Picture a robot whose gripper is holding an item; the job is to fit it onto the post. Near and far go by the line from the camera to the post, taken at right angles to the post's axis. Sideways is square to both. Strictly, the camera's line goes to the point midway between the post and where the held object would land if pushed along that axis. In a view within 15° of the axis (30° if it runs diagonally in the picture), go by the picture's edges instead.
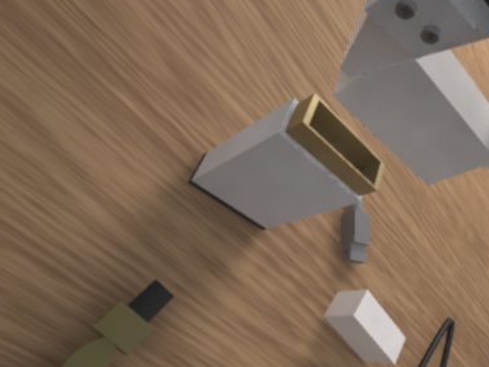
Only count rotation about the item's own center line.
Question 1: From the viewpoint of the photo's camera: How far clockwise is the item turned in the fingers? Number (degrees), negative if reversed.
6.8
